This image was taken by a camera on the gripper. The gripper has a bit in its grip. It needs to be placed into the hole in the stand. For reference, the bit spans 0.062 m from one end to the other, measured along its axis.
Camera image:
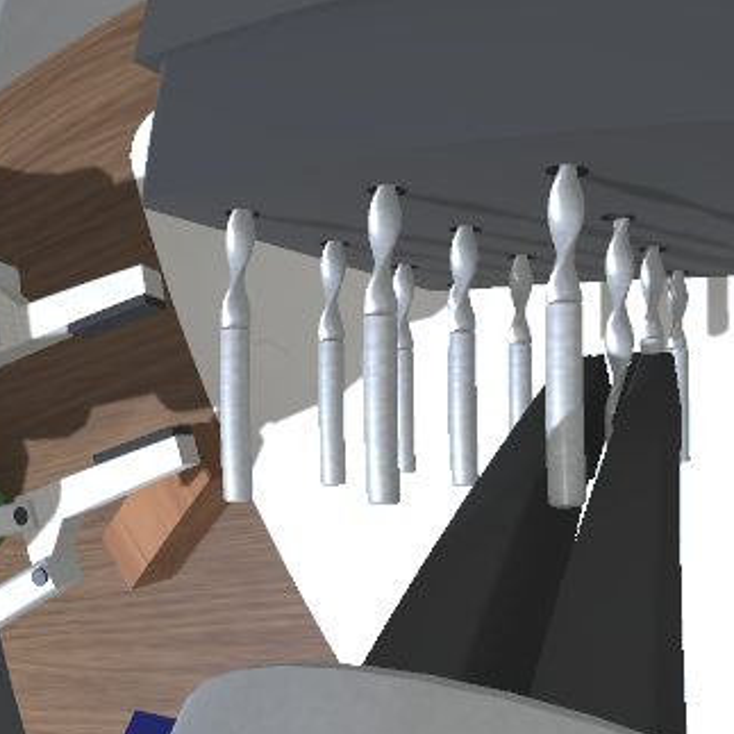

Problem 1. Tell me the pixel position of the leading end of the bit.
(621, 221)
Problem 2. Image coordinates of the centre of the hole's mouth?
(618, 217)
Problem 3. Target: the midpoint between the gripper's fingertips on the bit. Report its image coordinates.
(624, 379)
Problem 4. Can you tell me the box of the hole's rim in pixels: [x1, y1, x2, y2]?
[600, 213, 637, 222]
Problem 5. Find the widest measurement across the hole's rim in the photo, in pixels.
37 px
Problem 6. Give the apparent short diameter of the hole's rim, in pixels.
9 px
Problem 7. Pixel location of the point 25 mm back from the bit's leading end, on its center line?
(619, 362)
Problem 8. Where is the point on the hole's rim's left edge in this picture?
(600, 217)
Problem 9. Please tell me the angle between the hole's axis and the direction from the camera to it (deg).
77°
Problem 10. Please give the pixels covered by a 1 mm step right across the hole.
5.7
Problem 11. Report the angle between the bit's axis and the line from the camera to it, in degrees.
76°
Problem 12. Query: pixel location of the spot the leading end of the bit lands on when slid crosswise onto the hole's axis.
(618, 218)
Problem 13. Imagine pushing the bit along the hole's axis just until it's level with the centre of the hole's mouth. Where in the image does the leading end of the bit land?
(621, 220)
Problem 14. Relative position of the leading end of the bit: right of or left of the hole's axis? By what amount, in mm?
right, 0.5 mm
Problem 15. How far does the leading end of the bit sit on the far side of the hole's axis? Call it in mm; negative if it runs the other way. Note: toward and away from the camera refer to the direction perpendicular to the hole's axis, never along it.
2.0
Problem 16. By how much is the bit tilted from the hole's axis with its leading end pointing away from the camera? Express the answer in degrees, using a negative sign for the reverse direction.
1
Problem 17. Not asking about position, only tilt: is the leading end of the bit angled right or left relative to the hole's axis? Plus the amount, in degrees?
0°
